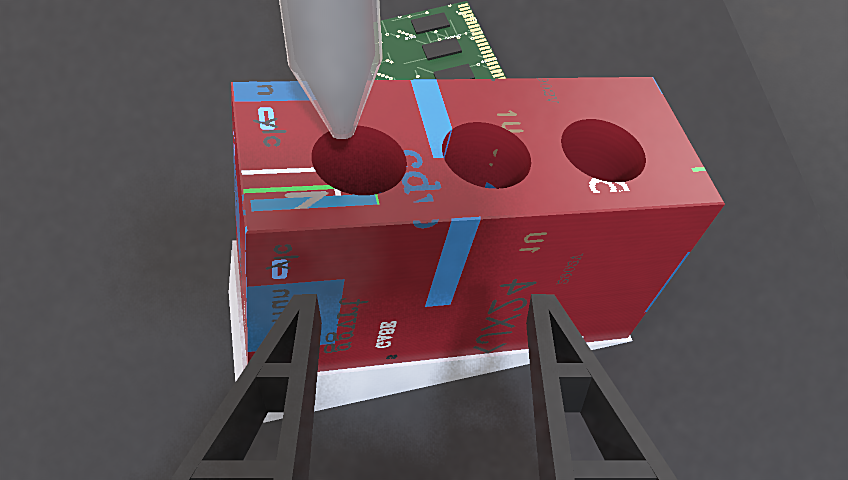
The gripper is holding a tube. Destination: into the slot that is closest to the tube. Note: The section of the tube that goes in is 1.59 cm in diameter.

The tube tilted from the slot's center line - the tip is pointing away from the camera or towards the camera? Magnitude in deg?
15 degrees towards
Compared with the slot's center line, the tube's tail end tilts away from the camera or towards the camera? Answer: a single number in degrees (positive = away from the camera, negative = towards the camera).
+15
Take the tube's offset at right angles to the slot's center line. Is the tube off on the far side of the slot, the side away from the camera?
No
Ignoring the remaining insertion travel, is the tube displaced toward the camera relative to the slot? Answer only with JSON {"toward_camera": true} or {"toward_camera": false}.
{"toward_camera": true}
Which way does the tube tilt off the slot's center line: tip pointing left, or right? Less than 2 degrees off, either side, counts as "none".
right
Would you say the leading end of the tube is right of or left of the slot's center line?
left
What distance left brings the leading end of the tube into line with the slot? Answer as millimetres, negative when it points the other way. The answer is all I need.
-3.6
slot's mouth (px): (359, 159)
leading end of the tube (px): (343, 133)
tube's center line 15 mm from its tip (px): (335, 54)
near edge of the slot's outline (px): (355, 194)
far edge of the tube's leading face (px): (344, 128)
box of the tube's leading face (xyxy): [331, 128, 354, 139]
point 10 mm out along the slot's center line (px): (365, 121)
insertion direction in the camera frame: [-0.17, 0.61, 0.78]
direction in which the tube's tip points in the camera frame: [0.03, 0.80, 0.60]
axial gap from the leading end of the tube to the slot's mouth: 8.7 mm
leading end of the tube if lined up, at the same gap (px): (364, 126)
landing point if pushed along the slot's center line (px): (339, 166)
